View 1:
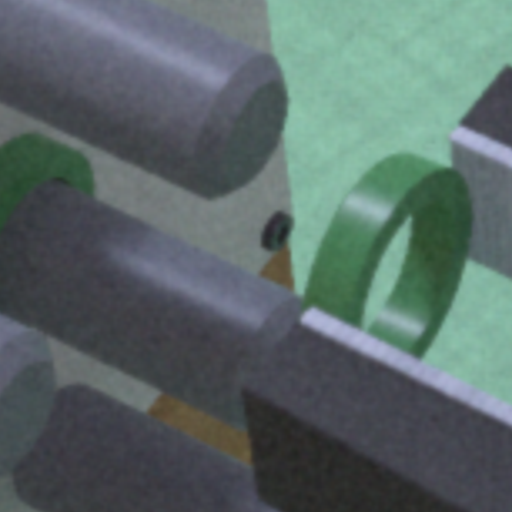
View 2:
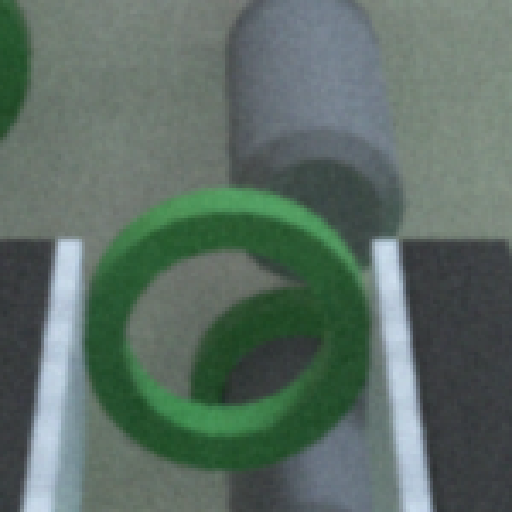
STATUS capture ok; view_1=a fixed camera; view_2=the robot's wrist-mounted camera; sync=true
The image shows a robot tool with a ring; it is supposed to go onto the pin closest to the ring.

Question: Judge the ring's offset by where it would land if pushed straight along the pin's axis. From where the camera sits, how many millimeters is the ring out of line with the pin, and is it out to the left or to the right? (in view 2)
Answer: 8.2 mm, to the left
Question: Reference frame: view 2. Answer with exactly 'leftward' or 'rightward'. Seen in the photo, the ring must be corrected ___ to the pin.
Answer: rightward
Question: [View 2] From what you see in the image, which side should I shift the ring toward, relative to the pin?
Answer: The right
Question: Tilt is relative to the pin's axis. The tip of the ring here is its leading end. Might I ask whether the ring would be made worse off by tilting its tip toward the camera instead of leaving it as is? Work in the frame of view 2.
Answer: No
